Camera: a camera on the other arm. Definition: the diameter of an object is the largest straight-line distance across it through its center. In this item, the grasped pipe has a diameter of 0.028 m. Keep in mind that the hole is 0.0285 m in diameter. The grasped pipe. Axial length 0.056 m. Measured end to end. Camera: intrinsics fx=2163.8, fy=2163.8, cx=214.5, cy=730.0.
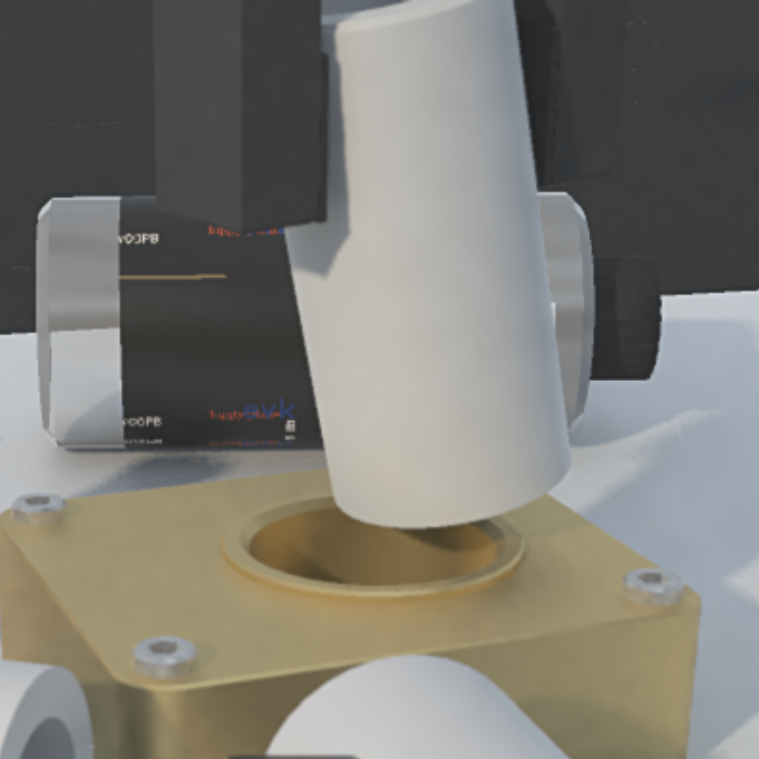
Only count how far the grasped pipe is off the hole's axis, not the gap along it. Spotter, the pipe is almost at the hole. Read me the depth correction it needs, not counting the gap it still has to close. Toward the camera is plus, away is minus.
+7.5 mm
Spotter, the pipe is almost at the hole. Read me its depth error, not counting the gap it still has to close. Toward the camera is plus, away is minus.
-7.5 mm
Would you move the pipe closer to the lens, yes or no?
Yes
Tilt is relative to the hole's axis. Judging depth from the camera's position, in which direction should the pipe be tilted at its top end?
Away from the camera's position
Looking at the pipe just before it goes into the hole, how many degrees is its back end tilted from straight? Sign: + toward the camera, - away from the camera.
+5°
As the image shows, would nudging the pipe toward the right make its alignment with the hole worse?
Yes
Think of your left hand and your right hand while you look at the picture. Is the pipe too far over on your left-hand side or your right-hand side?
It's too far over on the right-hand side.
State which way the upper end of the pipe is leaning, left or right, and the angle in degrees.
Left, 10 degrees
